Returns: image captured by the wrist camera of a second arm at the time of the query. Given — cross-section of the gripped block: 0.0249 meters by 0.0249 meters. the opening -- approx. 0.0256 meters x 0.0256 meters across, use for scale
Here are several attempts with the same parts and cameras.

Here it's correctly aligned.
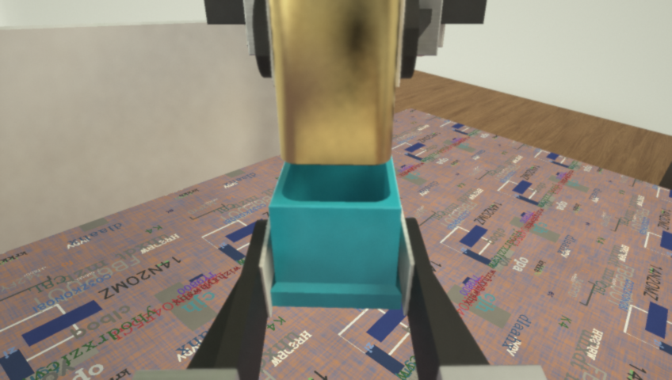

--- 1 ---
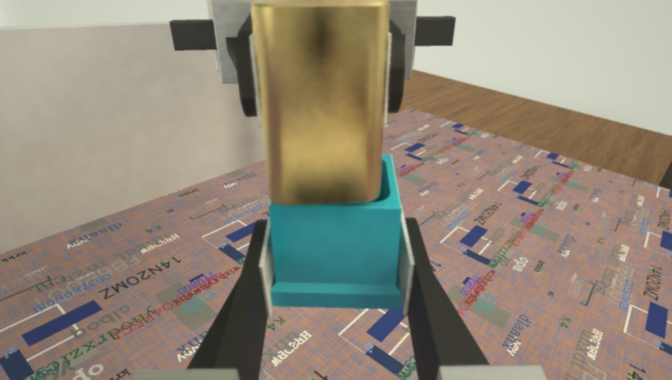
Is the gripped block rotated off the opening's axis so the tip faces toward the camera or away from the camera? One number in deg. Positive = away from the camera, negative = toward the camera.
0
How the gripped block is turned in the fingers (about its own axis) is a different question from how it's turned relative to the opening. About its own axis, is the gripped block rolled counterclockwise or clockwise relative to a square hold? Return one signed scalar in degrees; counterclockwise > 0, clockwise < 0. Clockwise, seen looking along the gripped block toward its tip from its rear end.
0
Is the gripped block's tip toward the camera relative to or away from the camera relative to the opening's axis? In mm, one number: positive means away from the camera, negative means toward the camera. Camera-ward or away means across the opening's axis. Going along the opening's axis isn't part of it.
-5
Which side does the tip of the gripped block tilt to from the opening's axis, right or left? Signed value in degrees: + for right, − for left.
0
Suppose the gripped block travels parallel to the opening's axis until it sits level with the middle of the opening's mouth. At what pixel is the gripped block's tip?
(323, 185)
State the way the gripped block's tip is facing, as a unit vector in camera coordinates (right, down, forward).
[0.01, 0.88, 0.48]

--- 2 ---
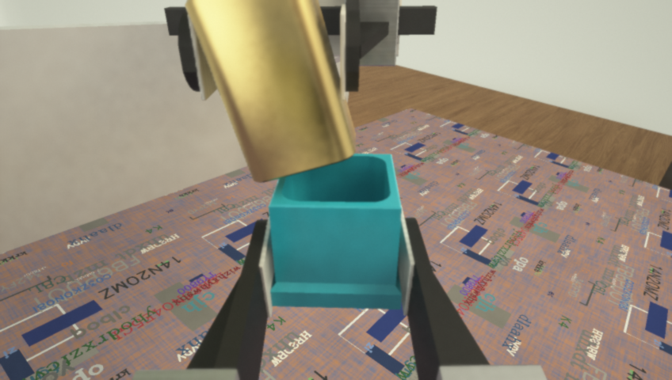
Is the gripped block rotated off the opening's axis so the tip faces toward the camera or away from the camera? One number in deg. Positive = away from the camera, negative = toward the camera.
-8
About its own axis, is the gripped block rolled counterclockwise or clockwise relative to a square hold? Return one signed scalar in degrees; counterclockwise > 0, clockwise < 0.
-1
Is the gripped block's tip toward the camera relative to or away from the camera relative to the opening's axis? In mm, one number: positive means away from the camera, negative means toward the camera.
1
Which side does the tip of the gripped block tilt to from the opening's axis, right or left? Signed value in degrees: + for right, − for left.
16
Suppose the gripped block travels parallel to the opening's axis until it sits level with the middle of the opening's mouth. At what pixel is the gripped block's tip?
(308, 174)
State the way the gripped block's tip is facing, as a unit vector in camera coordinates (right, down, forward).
[0.28, 0.89, 0.35]

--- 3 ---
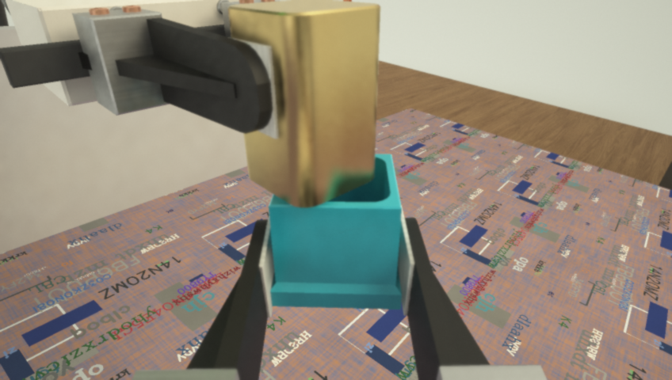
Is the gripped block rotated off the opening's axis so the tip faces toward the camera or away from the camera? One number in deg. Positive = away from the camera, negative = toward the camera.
0
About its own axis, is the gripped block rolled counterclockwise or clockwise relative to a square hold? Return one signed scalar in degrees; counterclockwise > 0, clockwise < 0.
0
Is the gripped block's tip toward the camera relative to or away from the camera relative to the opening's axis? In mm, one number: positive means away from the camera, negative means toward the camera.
0
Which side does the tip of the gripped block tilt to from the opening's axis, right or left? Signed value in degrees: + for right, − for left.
0
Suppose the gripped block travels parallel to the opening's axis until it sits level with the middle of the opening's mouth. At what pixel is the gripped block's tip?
(311, 177)
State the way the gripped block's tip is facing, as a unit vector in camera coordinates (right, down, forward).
[0.01, 0.88, 0.48]

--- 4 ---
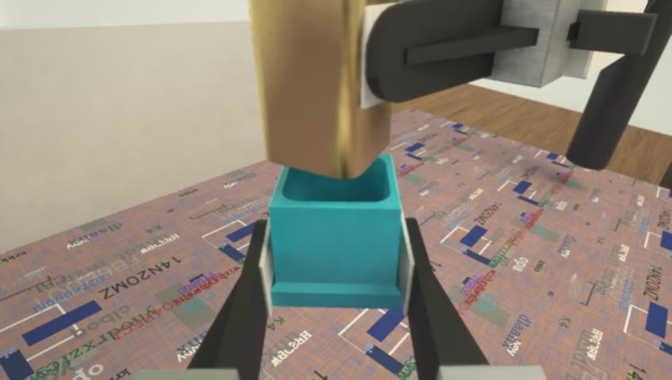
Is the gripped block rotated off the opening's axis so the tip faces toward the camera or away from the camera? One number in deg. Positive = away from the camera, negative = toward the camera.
3
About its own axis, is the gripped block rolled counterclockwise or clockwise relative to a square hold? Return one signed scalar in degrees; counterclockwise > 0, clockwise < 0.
16
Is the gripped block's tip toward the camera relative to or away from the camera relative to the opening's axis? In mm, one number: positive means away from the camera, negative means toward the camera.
0
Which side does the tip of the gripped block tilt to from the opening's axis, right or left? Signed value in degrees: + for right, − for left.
0
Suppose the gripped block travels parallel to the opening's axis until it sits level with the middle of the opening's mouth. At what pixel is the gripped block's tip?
(329, 176)
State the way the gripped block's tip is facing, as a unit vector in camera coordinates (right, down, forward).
[0.01, 0.85, 0.53]

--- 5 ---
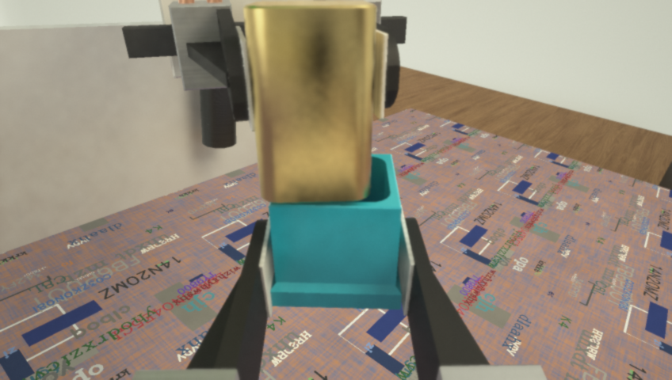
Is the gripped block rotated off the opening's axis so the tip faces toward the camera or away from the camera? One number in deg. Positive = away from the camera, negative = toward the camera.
-2
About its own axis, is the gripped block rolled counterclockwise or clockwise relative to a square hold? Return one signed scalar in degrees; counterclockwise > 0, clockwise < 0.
-12
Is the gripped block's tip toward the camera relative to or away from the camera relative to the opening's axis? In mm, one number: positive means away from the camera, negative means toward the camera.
-3
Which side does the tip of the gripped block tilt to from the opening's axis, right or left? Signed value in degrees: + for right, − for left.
0
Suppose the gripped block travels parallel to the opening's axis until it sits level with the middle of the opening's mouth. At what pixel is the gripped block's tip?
(315, 181)
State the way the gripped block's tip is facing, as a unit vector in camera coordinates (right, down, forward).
[0.00, 0.90, 0.44]

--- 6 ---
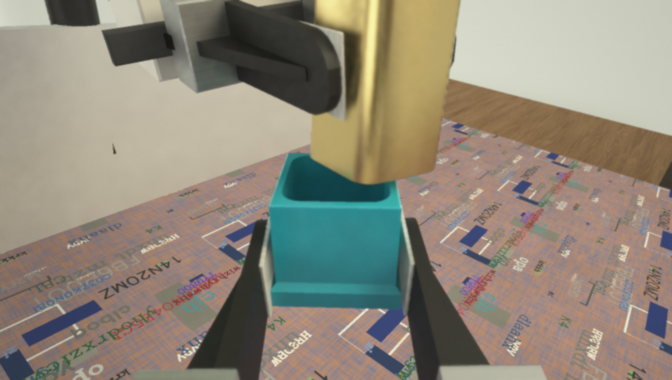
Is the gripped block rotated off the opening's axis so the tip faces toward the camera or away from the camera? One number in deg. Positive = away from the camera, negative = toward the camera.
-6
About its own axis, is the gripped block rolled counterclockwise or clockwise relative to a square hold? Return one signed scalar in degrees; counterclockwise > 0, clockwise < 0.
0
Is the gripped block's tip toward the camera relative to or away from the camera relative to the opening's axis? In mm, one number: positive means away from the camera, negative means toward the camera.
2
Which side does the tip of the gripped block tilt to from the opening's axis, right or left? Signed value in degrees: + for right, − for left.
-3
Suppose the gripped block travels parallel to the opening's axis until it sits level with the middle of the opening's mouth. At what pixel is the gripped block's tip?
(370, 173)
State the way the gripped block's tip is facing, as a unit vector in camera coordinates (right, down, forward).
[-0.05, 0.92, 0.39]
